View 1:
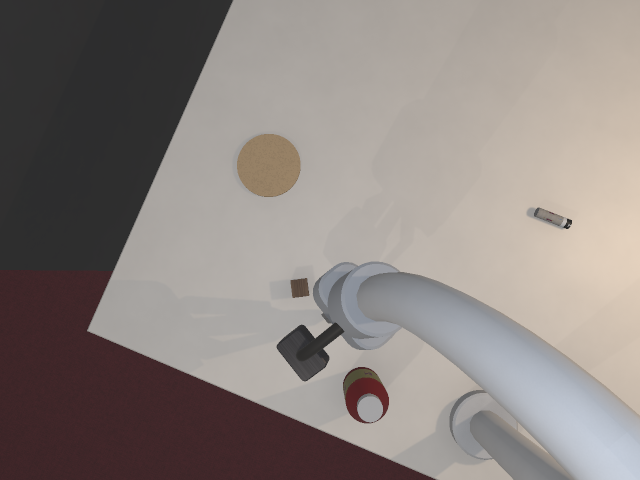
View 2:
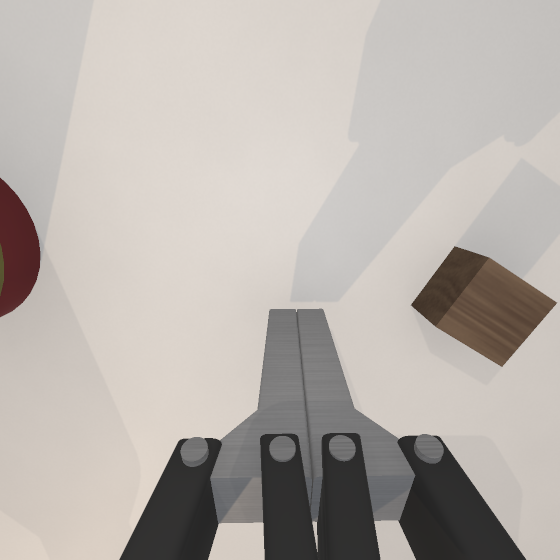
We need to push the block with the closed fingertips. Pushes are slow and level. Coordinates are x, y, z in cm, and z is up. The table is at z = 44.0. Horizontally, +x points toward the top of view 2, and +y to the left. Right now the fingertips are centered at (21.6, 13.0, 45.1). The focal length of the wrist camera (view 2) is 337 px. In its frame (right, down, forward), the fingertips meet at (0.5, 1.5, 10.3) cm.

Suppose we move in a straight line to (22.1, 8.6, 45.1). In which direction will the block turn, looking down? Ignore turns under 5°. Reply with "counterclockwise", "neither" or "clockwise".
neither

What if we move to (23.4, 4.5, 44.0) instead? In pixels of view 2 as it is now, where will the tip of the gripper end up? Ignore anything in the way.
(555, 260)

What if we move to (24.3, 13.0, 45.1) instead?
(297, 239)

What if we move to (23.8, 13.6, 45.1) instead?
(275, 258)
